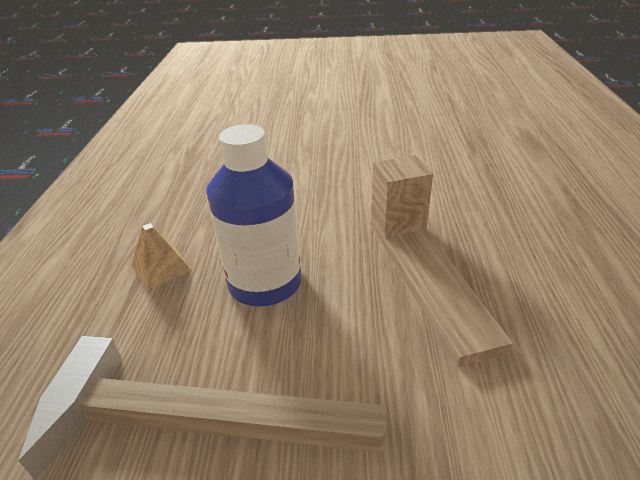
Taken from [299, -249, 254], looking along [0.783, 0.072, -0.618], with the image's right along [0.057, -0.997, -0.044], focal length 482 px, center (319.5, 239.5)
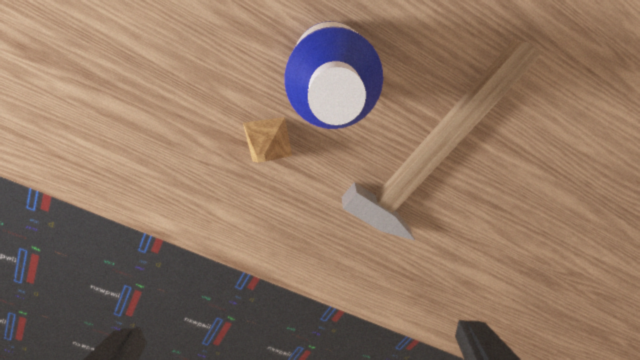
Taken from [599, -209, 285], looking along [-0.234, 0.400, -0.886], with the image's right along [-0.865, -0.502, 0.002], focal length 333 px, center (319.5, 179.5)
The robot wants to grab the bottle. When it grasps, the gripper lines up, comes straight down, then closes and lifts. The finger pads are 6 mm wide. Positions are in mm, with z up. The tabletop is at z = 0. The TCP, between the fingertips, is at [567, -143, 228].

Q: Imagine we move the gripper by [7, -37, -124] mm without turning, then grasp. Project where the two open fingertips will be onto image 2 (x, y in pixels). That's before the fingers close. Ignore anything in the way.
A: [259, 87] and [407, 82]

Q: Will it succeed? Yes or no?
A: Yes

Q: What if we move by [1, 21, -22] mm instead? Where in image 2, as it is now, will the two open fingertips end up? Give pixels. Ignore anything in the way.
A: [153, 312] and [388, 307]

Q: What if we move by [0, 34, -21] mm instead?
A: [143, 339] and [369, 334]

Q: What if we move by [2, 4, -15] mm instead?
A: [158, 295] and [423, 288]

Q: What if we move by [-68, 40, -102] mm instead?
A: [309, 264] and [437, 261]

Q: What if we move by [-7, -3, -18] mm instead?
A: [197, 284] and [459, 277]

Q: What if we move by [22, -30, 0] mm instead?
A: [80, 214] and [469, 203]

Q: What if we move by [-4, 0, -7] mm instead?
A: [171, 317] and [457, 310]

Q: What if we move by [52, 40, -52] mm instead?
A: [49, 237] and [243, 232]
